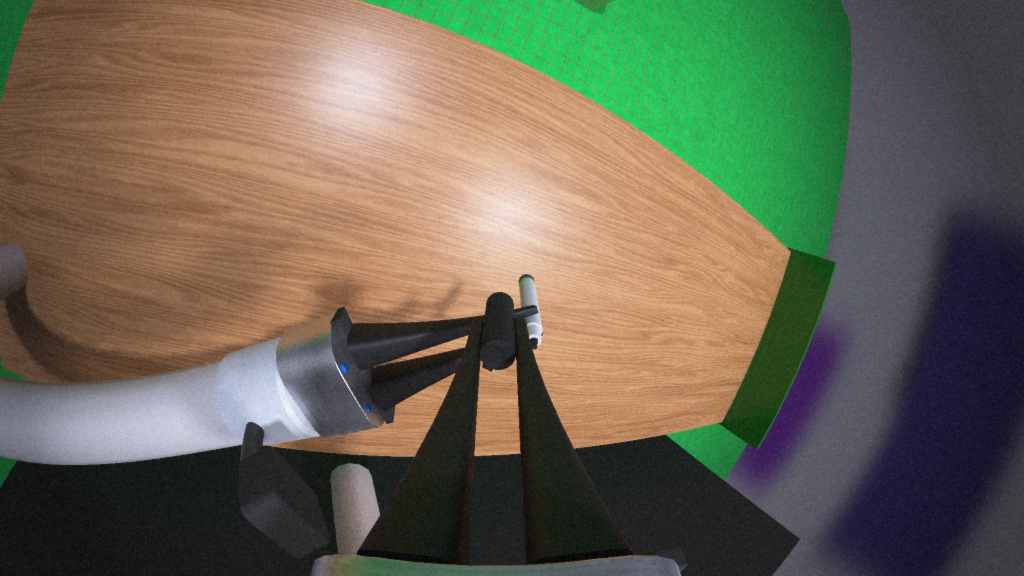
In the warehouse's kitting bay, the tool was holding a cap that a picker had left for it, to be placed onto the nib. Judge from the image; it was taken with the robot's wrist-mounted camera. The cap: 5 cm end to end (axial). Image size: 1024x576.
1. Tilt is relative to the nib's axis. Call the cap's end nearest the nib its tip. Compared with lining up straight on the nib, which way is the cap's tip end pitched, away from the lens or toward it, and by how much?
Away from the lens, 4°
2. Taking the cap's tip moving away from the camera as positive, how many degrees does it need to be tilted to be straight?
-4°
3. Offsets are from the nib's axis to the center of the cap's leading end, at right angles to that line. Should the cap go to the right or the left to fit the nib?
It should go to the right.
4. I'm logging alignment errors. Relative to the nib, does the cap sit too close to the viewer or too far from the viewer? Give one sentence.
It sits too close to the viewer.
